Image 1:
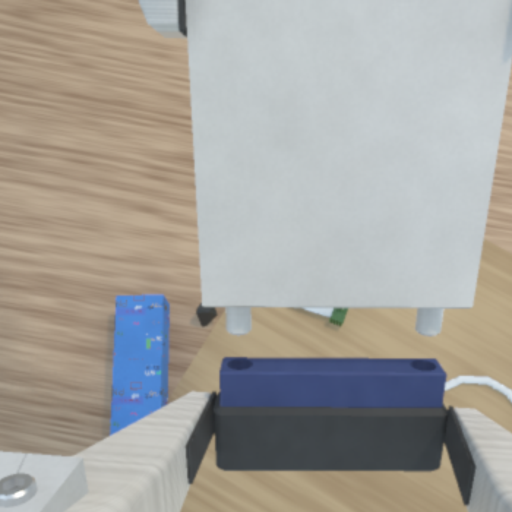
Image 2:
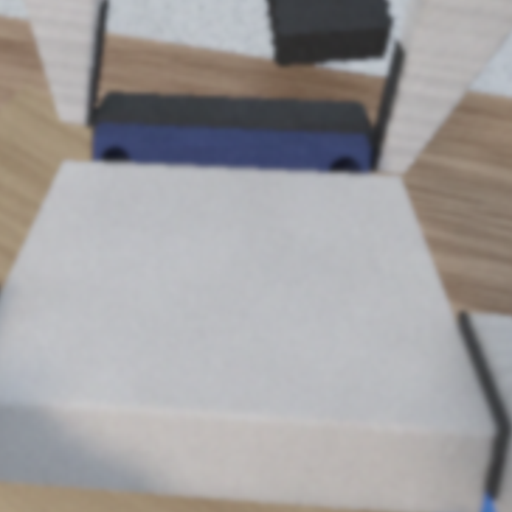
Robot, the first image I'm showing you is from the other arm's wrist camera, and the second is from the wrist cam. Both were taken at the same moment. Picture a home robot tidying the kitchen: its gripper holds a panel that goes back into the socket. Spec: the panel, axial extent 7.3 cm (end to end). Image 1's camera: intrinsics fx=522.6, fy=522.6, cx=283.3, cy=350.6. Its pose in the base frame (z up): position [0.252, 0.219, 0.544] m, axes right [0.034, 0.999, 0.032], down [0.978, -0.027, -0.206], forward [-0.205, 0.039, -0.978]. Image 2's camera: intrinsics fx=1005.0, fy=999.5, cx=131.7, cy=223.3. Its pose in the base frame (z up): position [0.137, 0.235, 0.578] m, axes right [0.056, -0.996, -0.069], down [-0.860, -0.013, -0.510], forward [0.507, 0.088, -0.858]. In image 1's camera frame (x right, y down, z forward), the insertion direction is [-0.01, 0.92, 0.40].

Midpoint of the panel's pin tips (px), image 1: (333, 332)
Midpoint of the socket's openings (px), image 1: (331, 364)
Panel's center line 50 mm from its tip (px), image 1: (347, 54)
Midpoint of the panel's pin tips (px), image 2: (228, 182)
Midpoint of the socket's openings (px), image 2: (229, 166)
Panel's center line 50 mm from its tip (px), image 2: (221, 338)
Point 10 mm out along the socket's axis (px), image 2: (227, 188)
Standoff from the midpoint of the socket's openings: 7 mm
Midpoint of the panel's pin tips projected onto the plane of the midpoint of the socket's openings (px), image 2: (229, 166)
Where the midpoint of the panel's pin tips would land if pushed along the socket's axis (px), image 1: (331, 364)
